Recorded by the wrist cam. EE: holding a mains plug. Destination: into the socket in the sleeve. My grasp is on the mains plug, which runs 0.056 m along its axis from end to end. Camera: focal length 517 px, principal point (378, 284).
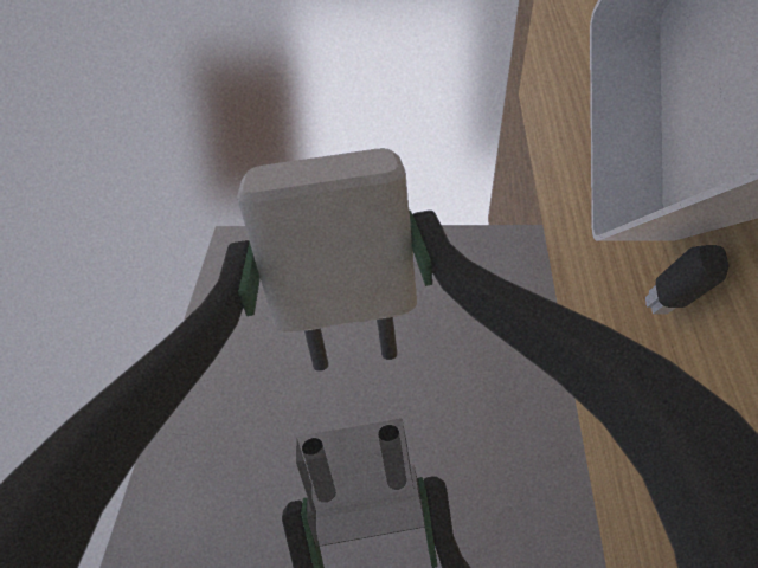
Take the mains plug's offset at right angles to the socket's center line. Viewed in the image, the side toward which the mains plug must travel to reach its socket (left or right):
Left
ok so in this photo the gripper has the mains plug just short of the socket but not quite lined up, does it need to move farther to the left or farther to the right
farther to the left
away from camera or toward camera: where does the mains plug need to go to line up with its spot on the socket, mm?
toward camera, 20.8 mm
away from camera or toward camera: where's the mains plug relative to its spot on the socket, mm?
away from camera, 20.8 mm
